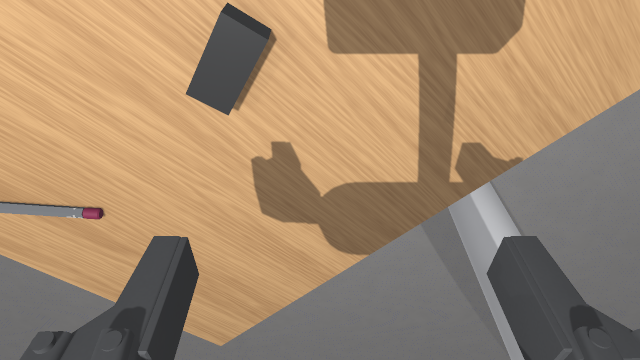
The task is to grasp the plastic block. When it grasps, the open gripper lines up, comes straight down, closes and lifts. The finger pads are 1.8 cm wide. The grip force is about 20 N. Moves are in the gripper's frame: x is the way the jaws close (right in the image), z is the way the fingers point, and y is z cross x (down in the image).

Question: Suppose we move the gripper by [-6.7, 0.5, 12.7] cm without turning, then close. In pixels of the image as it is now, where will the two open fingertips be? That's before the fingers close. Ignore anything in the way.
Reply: [136, 92] and [298, 93]

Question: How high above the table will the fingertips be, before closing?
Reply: 1.1 cm

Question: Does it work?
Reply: Yes

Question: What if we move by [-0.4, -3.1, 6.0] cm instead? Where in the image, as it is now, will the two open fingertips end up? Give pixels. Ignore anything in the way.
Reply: [207, 82] and [450, 84]

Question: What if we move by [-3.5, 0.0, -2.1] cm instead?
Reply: [42, 318] and [395, 316]
